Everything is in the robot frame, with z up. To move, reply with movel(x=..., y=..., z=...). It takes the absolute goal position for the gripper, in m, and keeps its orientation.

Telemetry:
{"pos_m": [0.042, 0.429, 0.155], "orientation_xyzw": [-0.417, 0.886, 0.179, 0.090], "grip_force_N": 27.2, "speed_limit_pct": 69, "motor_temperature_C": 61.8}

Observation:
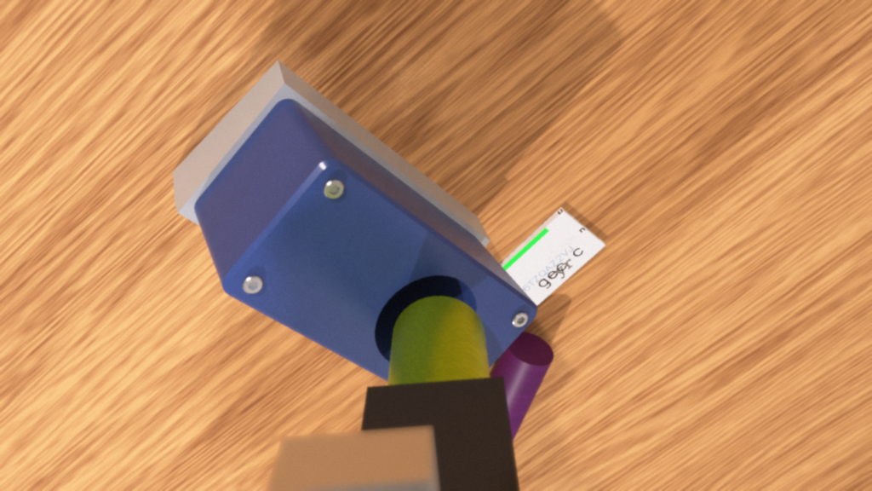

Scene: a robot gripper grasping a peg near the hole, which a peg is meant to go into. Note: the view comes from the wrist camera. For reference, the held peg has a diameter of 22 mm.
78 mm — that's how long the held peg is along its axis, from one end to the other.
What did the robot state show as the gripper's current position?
[0.042, 0.429, 0.155]
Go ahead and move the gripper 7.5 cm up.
movel(x=0.042, y=0.429, z=0.230)
